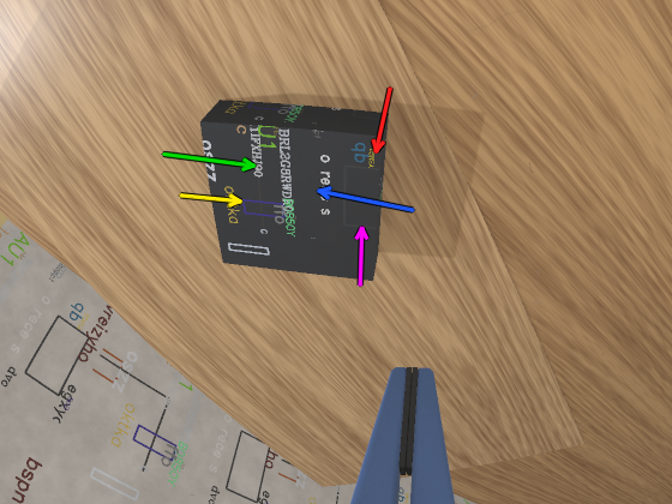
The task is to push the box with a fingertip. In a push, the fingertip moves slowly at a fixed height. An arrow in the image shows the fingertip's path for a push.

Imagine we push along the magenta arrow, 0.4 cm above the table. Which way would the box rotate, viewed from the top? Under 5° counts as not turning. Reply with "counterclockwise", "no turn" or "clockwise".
counterclockwise
